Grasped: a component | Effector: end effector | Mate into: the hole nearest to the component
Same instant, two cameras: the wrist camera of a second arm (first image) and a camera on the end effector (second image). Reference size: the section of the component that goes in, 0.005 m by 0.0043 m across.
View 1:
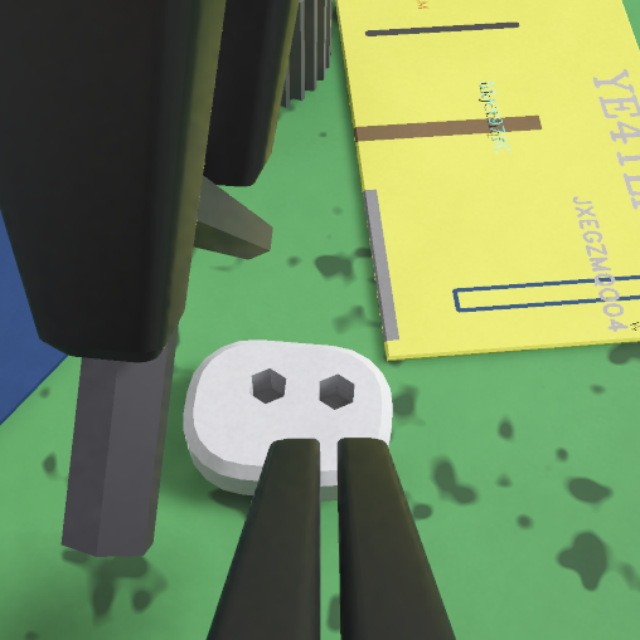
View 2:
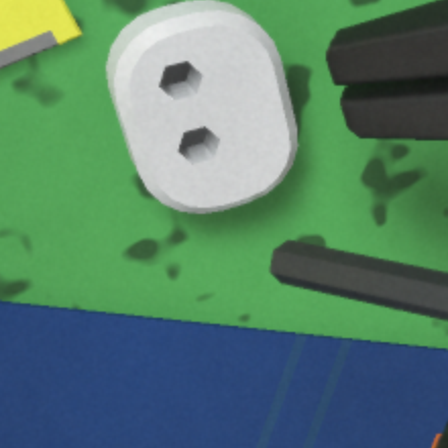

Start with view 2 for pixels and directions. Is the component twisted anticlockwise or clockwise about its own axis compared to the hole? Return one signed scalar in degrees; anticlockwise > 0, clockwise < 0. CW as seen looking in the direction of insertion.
-2
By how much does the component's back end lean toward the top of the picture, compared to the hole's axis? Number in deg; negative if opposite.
3
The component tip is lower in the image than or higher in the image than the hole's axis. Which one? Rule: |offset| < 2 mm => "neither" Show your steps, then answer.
Tip at (282, 261), hole at (199, 145)
Gap along the axis ≈ 35.8 mm
Pushed straight in, it lands at (205, 146)
Its miss has a component of 1.8 px toward the bottom of the picture
Scale that way ≈ 6.84 px/mm
Offset = 1.8 / 6.84 = 0.3 mm
Answer: neither
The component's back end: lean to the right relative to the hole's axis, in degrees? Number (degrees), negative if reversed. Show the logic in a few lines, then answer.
Tip at (282, 261)
20 mm back along its center line: (431, 293)
If it were straight, that would be at (341, 348)
The difference has a component of 107.4 px to the right
At about 9.78 px/mm, that's 107.4 / 9.78 = 11.0 mm
Its back end leans asin(11.0 / 20) = 33° that way, so its tip points to the left
Answer: 33
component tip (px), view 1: (251, 236)
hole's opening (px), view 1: (267, 385)
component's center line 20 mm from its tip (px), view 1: (228, 225)
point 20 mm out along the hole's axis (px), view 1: (261, 309)
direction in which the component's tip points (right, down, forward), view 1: [0.04, -0.06, 1.00]
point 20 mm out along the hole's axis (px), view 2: (238, 204)
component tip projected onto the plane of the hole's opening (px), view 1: (264, 390)
